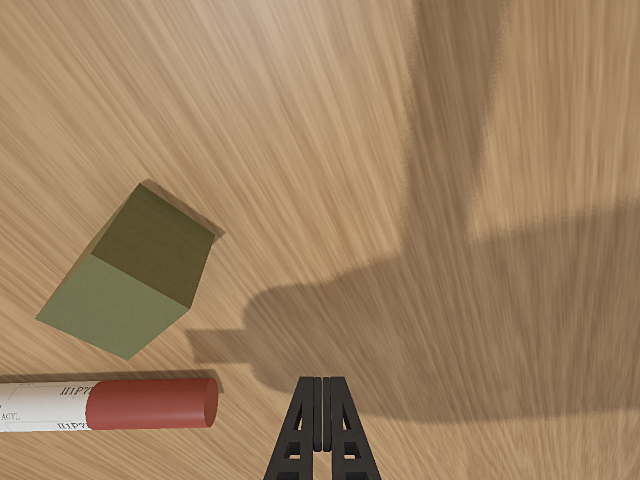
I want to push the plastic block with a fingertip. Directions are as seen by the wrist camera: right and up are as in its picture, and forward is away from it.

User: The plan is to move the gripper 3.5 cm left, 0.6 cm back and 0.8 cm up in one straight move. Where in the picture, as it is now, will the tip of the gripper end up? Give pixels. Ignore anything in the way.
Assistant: (200, 362)

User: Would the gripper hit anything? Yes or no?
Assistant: No
